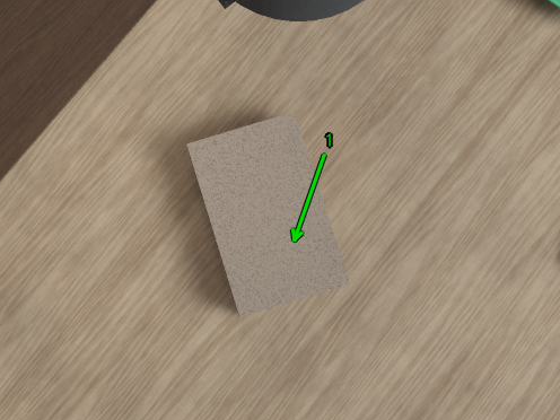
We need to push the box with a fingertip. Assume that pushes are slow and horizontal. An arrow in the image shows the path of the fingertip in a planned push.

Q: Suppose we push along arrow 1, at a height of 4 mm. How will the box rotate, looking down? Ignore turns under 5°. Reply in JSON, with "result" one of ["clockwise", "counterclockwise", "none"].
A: {"result": "clockwise"}
